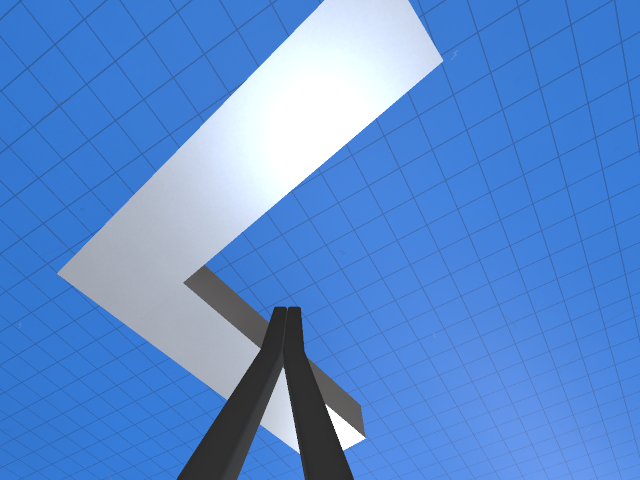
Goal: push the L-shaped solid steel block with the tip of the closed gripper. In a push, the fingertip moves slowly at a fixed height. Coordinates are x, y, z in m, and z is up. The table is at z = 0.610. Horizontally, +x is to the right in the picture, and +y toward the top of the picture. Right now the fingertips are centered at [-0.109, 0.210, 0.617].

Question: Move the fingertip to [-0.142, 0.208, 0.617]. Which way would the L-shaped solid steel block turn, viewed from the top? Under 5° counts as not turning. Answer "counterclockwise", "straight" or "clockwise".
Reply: clockwise

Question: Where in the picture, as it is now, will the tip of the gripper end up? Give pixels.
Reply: [198, 323]

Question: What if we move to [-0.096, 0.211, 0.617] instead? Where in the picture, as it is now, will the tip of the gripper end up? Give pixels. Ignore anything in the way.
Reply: [322, 314]
